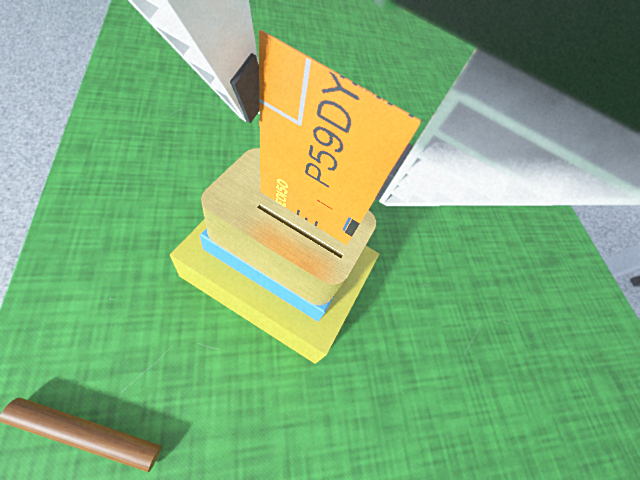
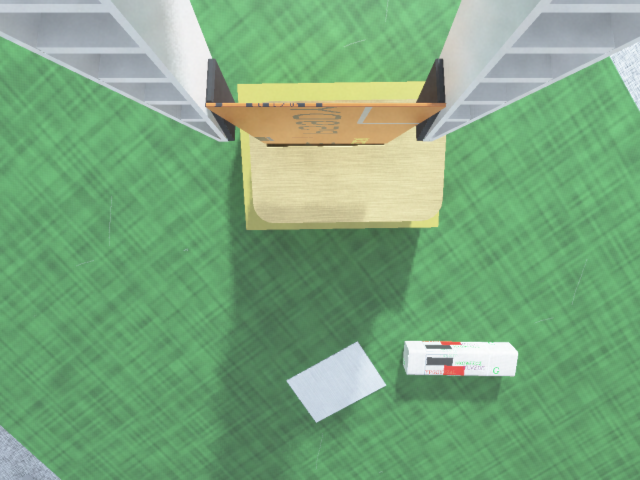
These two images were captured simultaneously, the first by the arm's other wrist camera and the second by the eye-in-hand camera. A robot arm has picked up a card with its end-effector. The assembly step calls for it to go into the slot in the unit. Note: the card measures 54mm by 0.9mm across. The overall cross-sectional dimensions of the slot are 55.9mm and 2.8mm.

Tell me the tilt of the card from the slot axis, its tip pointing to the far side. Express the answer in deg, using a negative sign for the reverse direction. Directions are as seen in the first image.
5
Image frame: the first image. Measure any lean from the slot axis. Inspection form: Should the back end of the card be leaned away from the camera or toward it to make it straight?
The back end should be leaned 5° away from the camera.
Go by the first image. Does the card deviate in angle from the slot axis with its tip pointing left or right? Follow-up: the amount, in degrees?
Right, 1°
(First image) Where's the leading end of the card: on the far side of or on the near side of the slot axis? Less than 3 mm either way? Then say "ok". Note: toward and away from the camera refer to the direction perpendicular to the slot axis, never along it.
ok
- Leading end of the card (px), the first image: (303, 217)
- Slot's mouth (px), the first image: (299, 230)
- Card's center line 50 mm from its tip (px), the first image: (318, 156)
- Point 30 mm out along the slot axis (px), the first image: (309, 199)
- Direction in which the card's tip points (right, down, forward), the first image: [-0.16, 0.41, 0.90]
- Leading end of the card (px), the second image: (325, 142)
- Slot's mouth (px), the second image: (325, 143)
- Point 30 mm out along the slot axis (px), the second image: (325, 143)
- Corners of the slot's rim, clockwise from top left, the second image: (266, 141), (384, 139), (383, 145), (266, 147)
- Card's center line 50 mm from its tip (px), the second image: (325, 126)
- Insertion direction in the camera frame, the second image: [-0.01, -0.23, 0.97]
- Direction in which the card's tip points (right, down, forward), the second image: [0.00, -0.14, 0.99]
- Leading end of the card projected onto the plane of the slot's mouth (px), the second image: (325, 142)
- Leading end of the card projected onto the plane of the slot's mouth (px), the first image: (299, 231)
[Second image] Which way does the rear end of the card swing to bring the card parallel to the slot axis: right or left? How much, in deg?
0°
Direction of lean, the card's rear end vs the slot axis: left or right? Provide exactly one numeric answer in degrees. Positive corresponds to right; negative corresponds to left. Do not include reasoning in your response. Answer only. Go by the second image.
0
